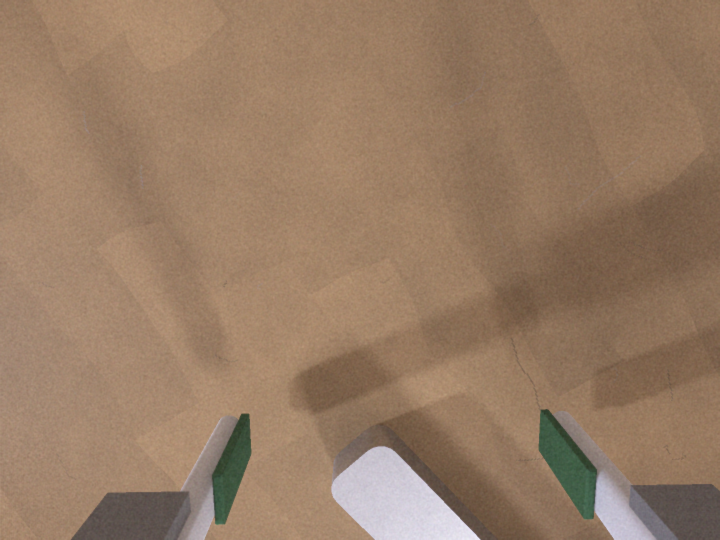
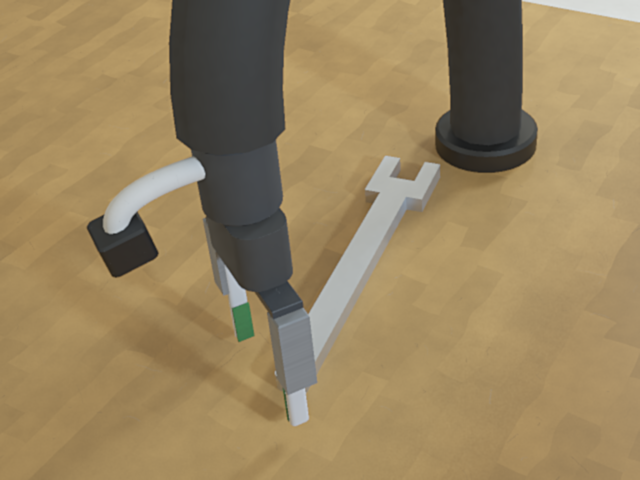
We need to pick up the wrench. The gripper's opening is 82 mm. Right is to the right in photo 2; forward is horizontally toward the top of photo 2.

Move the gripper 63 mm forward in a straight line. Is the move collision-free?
No.
